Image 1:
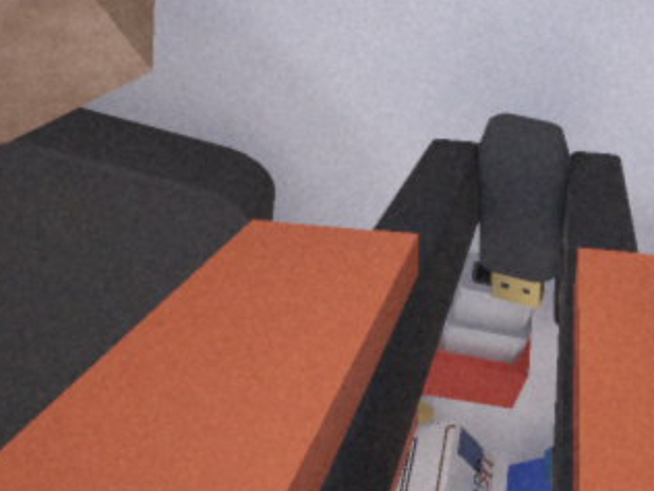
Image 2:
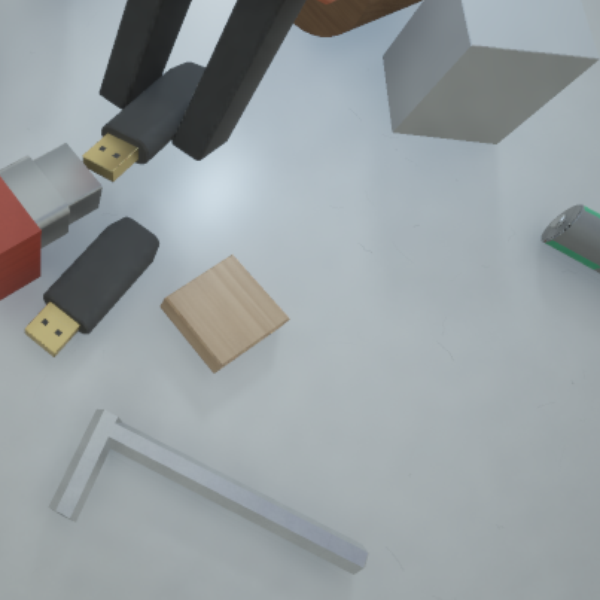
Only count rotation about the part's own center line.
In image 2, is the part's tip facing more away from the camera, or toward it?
toward
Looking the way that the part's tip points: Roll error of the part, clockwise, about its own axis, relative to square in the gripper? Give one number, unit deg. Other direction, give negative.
12
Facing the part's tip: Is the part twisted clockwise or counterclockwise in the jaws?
counterclockwise
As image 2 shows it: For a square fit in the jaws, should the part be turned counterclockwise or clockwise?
clockwise
